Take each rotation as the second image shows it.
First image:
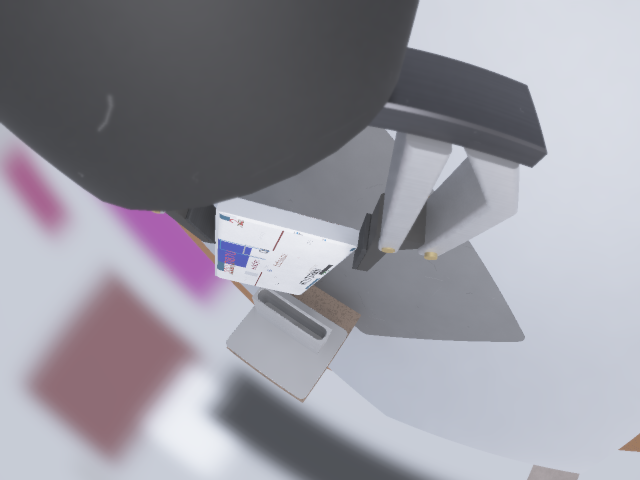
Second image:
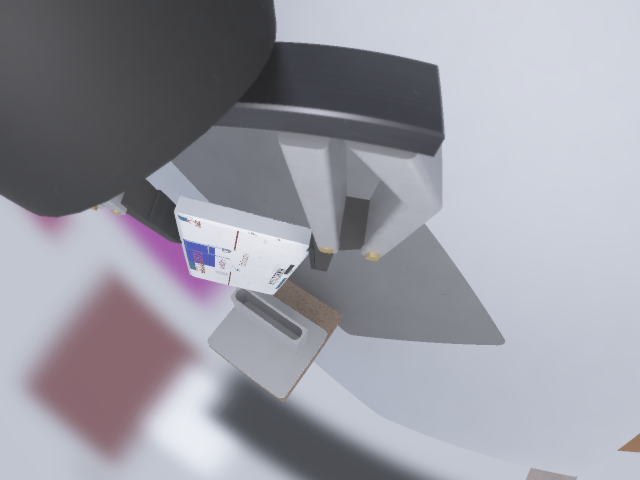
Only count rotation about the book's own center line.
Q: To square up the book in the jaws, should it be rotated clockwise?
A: Yes
